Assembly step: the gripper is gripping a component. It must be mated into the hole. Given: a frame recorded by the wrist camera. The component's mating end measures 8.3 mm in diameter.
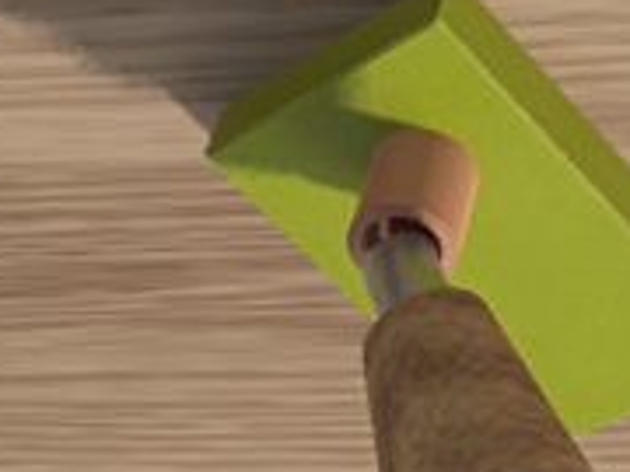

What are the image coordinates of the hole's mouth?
(402, 247)
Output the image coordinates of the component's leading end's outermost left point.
(363, 261)
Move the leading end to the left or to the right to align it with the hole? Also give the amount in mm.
0.1 mm right
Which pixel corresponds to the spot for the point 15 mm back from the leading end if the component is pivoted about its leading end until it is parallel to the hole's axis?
(367, 366)
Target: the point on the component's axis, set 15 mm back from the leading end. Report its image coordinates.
(436, 363)
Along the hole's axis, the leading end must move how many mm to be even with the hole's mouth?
1.9 mm
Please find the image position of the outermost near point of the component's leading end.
(404, 232)
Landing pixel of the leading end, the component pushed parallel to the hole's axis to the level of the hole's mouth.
(401, 247)
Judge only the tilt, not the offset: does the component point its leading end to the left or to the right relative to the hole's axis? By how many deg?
27° left
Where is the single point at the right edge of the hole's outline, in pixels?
(439, 258)
